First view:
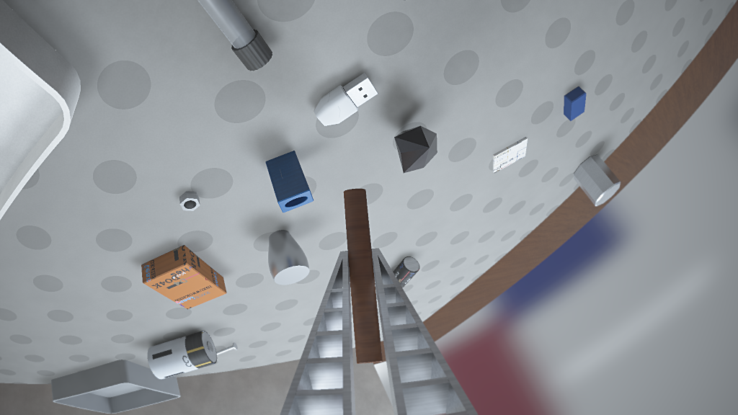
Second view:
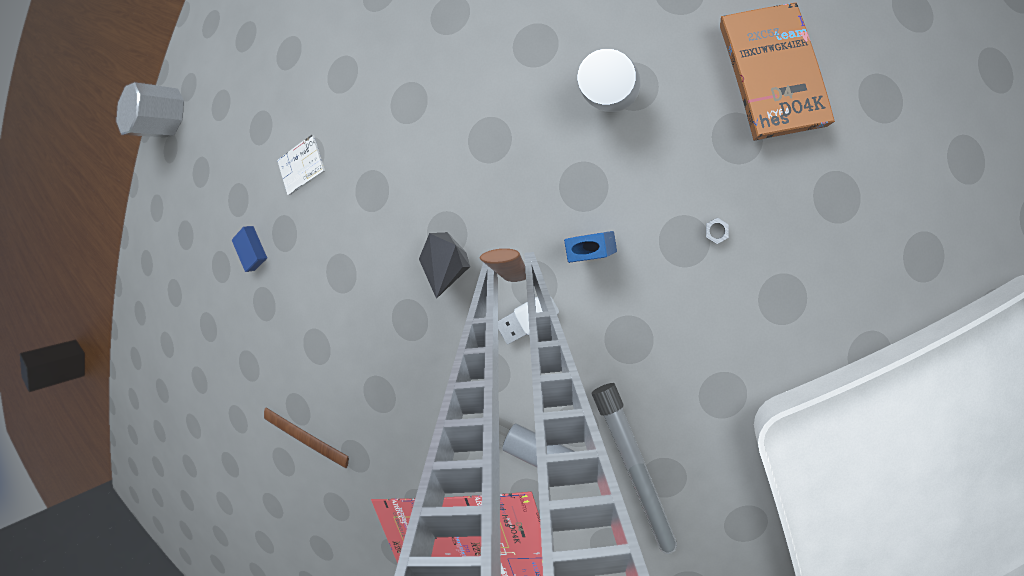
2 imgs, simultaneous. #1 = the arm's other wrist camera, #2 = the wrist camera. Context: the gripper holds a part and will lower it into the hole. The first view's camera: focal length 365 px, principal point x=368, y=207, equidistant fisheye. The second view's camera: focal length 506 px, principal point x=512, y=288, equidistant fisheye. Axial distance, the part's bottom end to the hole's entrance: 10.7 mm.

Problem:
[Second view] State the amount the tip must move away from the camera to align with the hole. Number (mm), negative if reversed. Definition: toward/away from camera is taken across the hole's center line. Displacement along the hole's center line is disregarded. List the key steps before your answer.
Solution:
The second view: tip at x=516, y=277, hole at x=585, y=248
The first view: tip at x=354, y=190, hole at x=296, y=202
Let g be the gap along the axis, d the offset away from the second view's camera, and s the offset downward in the second view
s ≈ 2.3 mm
In the second view it looks 28.8 mm out along the axis: 0.22 g + 0.98 d - 0.03 s = 28.8
In the first view it looks 3.8 mm out along the axis: 0.8 g - 0.12 d - 0.59 s = 3.8
Solving: g = 10.5 mm, d = 27.1 mm
=> -27.1
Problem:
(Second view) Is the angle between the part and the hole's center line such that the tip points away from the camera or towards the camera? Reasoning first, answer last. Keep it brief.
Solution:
Tip at x=516, y=277
50 mm back along its center line: x=507, y=265
If it were straight, that would be at x=460, y=297
The difference has a component of 49.9 px towards the camera
At about 3.07 px/mm, that's 49.9 / 3.07 = 16.3 mm
Its tail end leans asin(16.3 / 50) = 19° that way, so its tip points away from the camera
=> Away
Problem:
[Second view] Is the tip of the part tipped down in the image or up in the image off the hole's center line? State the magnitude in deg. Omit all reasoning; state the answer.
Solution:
5° down
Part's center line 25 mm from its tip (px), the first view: x=359, y=242
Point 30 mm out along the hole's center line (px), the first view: x=315, y=254
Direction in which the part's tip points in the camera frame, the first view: [-0.09, -0.90, 0.42]
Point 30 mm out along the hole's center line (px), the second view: x=566, y=253
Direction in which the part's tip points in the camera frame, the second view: [0.07, 0.05, 1.00]
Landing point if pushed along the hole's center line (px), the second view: x=525, y=274
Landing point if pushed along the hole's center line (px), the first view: x=346, y=173
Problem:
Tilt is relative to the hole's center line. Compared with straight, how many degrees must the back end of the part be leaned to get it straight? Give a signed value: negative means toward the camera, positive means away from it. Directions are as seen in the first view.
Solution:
-8°
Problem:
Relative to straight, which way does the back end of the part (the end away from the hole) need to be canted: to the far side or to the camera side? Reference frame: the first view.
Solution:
Camera side
